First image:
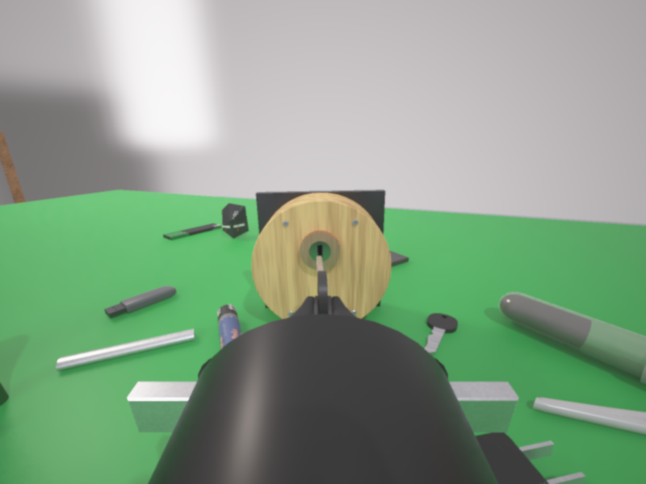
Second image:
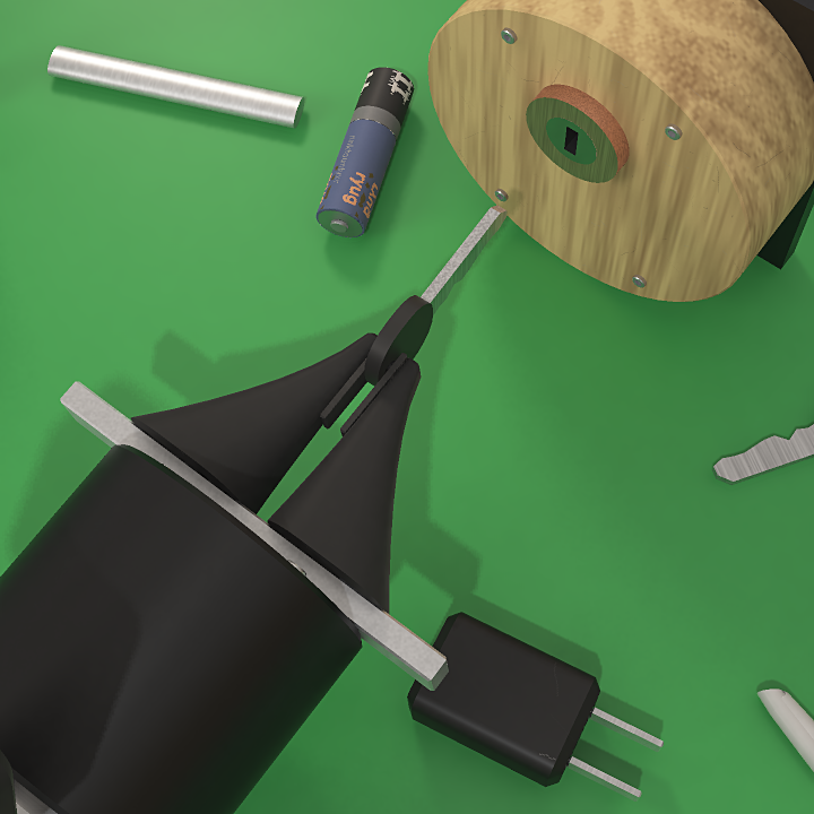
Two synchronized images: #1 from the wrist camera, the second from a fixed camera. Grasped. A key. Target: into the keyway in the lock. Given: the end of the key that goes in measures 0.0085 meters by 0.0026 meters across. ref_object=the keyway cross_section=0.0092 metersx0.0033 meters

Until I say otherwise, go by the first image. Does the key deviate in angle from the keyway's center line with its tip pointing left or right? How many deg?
2.9° left
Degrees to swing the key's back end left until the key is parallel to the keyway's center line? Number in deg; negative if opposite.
2.9
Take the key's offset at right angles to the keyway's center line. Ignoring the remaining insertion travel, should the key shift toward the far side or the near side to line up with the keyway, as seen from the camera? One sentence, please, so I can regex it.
It should shift toward the far side.
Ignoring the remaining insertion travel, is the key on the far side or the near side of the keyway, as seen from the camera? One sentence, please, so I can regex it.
It is on the near side.
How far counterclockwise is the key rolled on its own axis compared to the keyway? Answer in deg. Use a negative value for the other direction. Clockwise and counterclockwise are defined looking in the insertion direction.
-1.1
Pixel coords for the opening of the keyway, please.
[320, 251]
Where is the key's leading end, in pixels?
[318, 261]
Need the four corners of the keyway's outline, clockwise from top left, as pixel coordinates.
[317, 245], [322, 244], [322, 258], [317, 258]
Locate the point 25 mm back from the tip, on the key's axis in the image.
[320, 280]
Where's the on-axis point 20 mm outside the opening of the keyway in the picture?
[319, 263]
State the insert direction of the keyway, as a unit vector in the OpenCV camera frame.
[0.00, -0.31, 0.95]
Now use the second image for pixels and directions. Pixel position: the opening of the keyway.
[571, 141]
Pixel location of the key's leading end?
[502, 210]
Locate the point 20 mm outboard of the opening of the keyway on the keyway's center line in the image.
[521, 198]
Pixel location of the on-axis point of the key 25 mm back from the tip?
[440, 290]
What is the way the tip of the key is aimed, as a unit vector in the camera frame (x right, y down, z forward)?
[0.57, -0.75, 0.33]
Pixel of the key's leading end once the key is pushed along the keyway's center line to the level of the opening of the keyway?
[571, 130]
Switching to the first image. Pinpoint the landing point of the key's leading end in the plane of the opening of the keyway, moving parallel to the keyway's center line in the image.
[319, 245]
